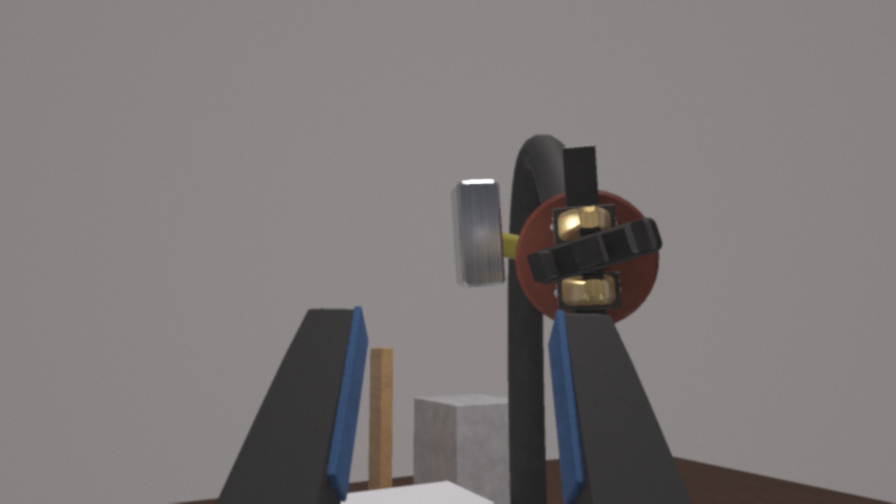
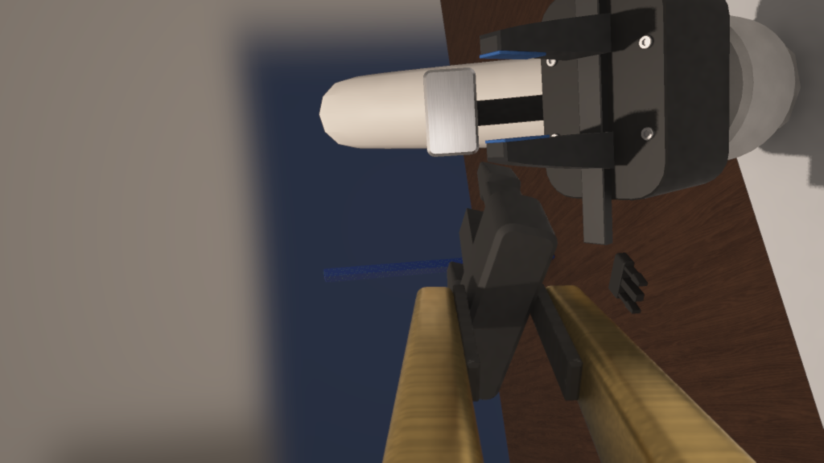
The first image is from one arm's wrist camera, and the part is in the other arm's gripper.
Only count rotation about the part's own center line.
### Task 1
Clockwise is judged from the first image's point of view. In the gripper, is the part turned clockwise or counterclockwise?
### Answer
counterclockwise

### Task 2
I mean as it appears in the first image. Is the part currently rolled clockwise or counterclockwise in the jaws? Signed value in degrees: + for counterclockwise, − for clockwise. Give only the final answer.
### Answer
14

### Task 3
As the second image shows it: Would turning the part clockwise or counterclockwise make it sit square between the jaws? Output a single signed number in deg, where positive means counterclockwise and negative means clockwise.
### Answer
14

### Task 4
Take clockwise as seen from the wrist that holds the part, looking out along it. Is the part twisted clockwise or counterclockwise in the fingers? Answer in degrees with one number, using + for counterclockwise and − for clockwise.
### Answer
-14
